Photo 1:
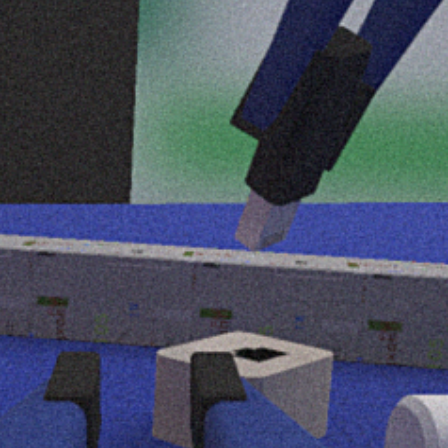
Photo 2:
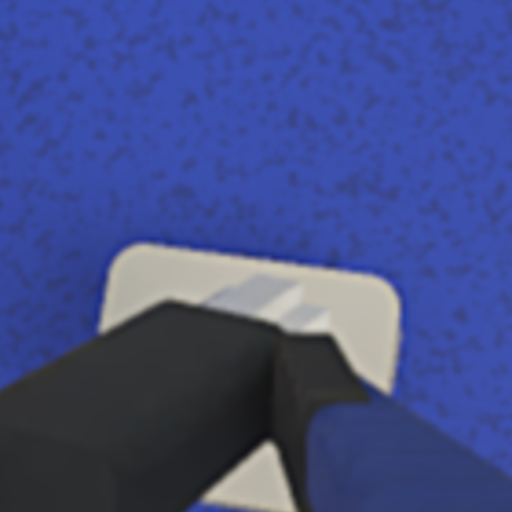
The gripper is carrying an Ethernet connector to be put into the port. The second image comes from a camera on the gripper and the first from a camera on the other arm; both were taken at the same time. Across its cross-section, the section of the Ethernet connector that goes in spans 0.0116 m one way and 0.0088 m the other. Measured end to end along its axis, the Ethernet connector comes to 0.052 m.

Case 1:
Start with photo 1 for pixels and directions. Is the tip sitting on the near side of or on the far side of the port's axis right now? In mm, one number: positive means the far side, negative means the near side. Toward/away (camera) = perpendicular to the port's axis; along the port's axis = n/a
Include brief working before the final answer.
Tip at (259, 238), port at (260, 354)
Gap along the axis ≈ 26.3 mm
Pushed straight in, it lands at (251, 346)
Its miss has a component of 7.7 px to the far side
Scale that way ≈ 0.99 px/mm
Offset = 7.7 / 0.99 = 7.8 mm
=> 7.8
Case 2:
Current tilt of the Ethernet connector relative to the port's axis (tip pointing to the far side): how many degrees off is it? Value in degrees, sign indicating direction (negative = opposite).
27
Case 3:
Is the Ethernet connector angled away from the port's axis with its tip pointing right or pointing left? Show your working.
Tip at (259, 238)
50 mm back along its center line: (333, 48)
If it were straight, that would be at (276, 19)
The difference has a component of 57.2 px right
At about 4.64 px/mm, that's 57.2 / 4.64 = 12.3 mm
Its tail end leans asin(12.3 / 50) = 14° that way, so its tip points left
=> left
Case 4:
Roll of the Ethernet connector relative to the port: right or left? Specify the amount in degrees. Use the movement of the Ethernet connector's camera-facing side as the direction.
3° left
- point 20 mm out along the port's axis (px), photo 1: (267, 271)
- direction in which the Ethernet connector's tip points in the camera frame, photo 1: [-0.23, 0.72, 0.66]
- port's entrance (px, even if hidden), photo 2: (243, 406)
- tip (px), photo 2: (275, 326)
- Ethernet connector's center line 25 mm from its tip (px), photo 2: (174, 396)
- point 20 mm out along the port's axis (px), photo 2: (224, 384)
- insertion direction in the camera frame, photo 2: [0.18, 0.17, 0.97]
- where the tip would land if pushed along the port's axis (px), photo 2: (294, 363)
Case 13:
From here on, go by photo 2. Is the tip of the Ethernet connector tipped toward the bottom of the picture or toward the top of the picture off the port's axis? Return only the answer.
up
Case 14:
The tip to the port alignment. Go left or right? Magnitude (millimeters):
6.2 mm left
